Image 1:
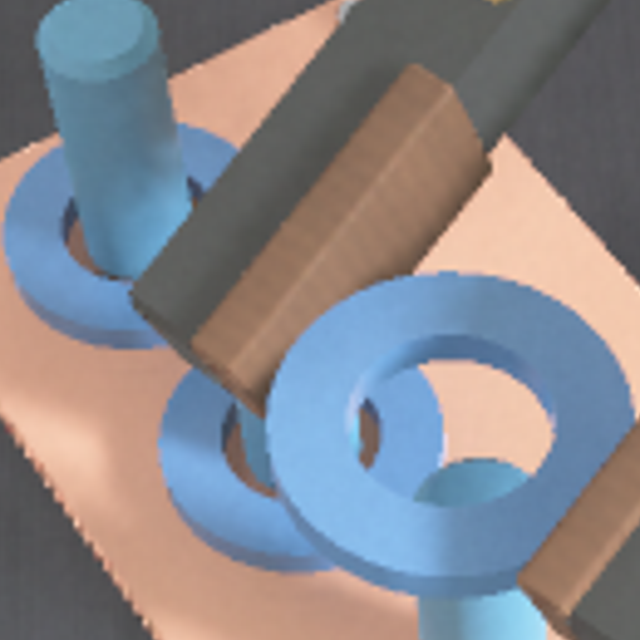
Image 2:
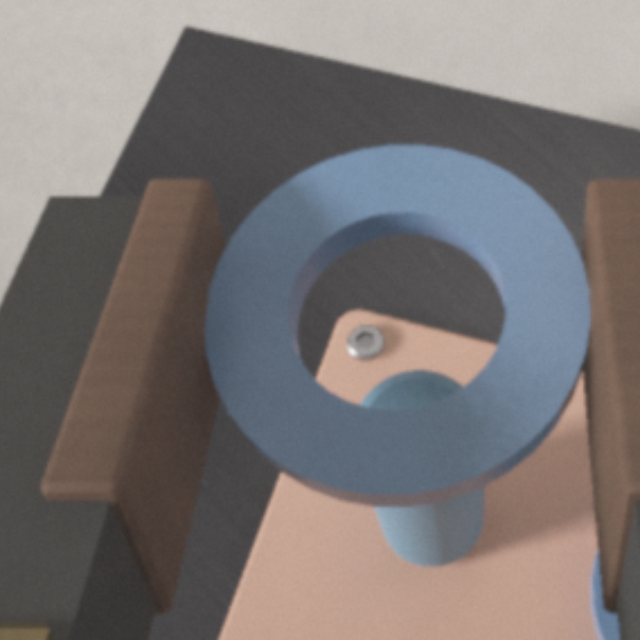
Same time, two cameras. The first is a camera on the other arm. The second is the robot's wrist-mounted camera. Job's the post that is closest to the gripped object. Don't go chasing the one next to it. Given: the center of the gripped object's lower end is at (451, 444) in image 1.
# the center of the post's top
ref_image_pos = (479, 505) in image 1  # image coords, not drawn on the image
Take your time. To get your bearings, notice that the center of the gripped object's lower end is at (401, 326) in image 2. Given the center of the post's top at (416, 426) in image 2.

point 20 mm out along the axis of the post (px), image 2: (404, 352)
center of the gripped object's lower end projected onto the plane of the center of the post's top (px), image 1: (455, 535)

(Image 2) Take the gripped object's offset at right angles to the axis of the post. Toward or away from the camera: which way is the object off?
Away from the camera
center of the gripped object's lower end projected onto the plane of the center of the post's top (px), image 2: (412, 387)
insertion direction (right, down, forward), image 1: [0.00, 0.49, 0.87]
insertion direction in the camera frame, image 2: [0.00, 0.43, 0.90]
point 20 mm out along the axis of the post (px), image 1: (475, 388)
